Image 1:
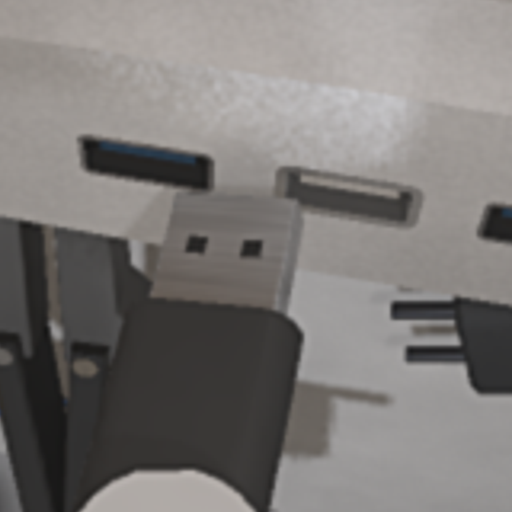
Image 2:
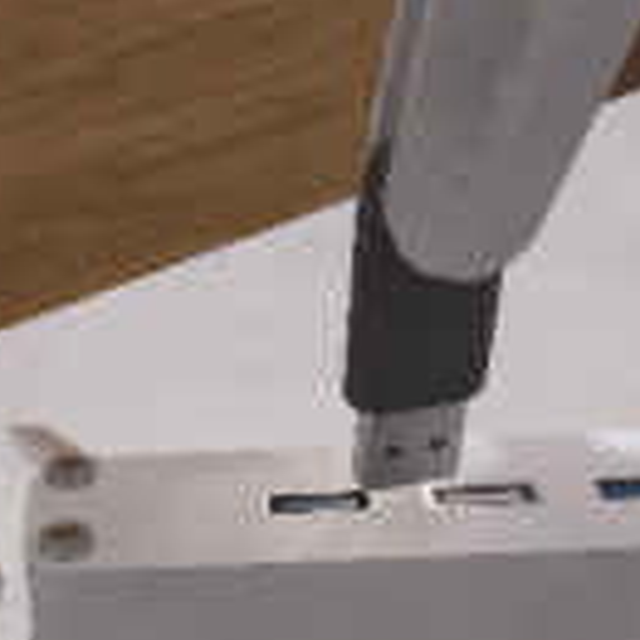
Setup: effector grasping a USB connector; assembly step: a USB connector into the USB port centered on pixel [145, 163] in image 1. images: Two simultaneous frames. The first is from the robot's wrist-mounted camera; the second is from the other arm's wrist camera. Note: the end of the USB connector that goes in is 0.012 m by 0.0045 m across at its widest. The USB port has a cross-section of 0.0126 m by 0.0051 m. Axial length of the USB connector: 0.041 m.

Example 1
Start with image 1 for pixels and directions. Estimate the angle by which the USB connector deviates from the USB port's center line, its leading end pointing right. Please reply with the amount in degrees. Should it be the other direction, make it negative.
-1
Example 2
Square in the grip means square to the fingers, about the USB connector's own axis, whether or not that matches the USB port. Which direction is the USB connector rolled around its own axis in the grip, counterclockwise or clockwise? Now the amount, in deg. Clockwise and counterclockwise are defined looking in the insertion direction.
12° counterclockwise
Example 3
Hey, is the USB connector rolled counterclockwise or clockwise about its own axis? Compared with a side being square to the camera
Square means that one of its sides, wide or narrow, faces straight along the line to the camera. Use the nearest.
counterclockwise
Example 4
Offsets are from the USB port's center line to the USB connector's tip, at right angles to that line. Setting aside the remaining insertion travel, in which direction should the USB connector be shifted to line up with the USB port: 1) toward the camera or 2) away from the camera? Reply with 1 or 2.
2
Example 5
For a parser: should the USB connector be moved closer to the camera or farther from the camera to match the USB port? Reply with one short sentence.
It should be moved farther from the camera.
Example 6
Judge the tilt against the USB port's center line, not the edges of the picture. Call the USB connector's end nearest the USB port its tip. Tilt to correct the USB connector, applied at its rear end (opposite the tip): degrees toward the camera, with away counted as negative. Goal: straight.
8°
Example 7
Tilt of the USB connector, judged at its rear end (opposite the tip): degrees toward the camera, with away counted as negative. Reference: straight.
-8°
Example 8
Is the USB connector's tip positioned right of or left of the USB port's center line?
right
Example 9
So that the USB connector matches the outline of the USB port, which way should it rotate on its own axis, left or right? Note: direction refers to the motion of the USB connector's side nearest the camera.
right
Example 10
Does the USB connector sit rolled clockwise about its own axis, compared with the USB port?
no
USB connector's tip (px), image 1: (240, 205)
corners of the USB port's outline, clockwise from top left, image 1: (82, 137), (208, 158), (208, 190), (86, 169)
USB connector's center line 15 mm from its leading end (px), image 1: (208, 349)
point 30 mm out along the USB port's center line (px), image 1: (62, 435)
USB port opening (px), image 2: (319, 502)
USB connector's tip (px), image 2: (403, 476)
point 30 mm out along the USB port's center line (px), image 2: (329, 265)
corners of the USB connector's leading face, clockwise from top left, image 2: (350, 474), (443, 457), (457, 478), (362, 495)
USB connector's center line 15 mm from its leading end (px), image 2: (415, 369)
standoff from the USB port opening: 3.1 mm
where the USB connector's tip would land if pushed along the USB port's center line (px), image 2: (401, 498)
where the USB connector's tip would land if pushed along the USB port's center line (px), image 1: (246, 180)
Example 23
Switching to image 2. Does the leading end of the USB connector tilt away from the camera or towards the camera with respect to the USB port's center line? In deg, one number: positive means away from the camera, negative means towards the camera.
+8
